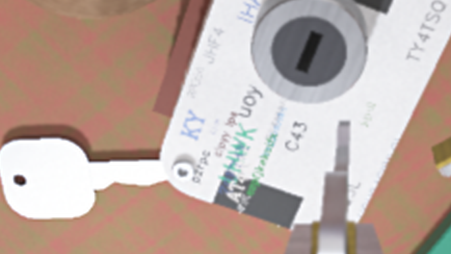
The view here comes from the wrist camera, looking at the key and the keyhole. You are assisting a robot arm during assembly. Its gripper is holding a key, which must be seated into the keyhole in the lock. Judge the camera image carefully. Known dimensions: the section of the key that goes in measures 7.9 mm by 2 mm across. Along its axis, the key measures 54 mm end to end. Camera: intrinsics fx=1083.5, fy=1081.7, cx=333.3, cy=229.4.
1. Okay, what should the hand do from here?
Turn the key 21.8° clockwise, as seen from its tail end. Move the key 7 mm to the left and 3 mm nearer to the camera. Then push it straight in.
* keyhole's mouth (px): (309, 52)
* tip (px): (344, 126)
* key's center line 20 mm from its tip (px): (340, 187)
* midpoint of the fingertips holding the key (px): (333, 245)
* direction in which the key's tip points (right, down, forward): [0.04, -0.53, 0.84]
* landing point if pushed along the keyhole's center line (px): (345, 68)
